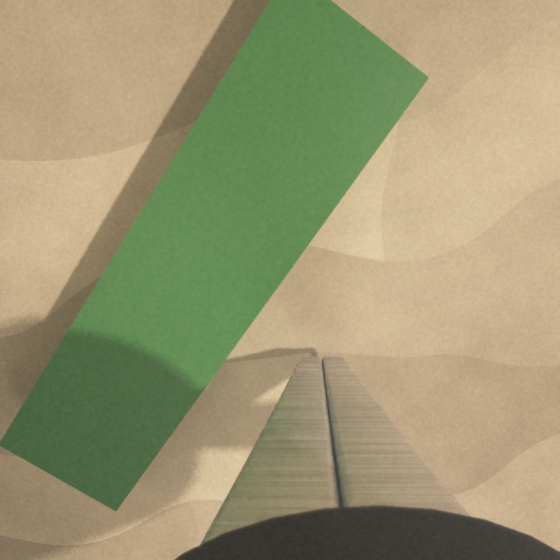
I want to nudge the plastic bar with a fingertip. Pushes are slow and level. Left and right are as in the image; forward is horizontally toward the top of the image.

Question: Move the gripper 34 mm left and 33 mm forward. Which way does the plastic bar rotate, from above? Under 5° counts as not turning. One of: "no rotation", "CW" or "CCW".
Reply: CCW
